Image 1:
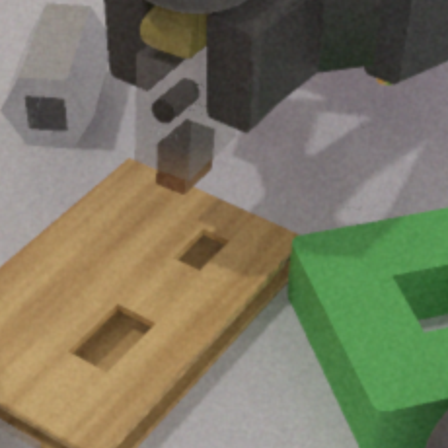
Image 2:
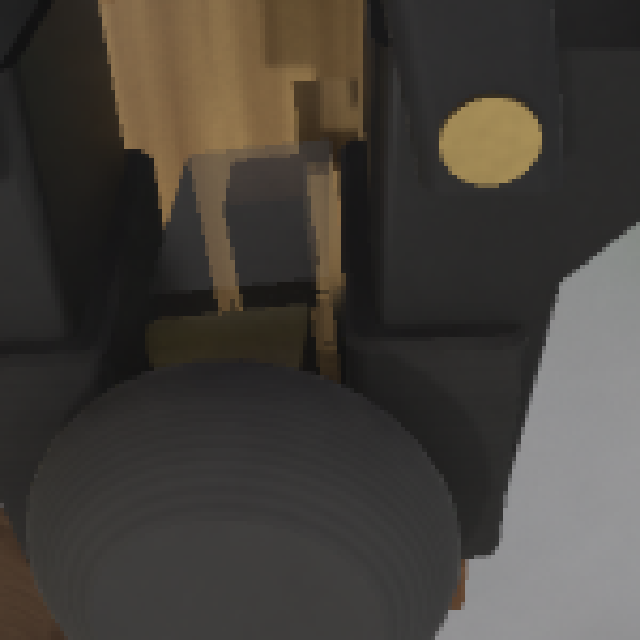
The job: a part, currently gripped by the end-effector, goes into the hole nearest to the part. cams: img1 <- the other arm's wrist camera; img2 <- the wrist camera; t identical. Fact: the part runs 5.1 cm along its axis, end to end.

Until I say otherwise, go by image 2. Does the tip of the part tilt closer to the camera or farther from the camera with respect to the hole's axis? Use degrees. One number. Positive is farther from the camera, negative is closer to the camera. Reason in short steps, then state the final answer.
If it were straight, the part would be seen about 32° from end-on
It's seen about 27° from end-on
Its back end leans 32 - 27 = 5° closer to the camera, so its tip points farther from the camera
So: +5
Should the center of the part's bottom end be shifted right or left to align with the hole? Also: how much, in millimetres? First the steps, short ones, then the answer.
Tip at [277, 207], hole at [327, 126]
Gap along the axis ≈ 17.2 mm
Pushed straight in, it lands at [283, 125]
Its miss has a component of 43.7 px left
Scale that way ≈ 9.03 px/mm
Offset = 43.7 / 9.03 = 4.8 mm
So: right, 4.8 mm
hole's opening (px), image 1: [201, 249]
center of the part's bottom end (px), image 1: [184, 177]
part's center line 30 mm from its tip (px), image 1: [191, 44]
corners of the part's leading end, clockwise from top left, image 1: [157, 184], [184, 160], [210, 170], [184, 195]
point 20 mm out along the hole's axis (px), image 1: [202, 176]
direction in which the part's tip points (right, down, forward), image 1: [-0.06, 0.72, 0.70]
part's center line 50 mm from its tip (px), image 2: [238, 613]
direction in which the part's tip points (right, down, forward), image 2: [-0.04, -0.60, 0.80]
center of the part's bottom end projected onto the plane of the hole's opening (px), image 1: [184, 239]
